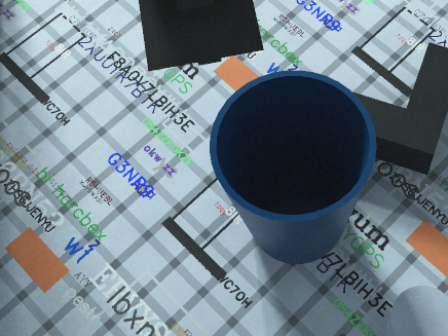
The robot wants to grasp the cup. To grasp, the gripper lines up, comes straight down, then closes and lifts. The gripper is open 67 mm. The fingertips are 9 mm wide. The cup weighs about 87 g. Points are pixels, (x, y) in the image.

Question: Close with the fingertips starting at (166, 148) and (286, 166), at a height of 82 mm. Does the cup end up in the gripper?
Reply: Yes
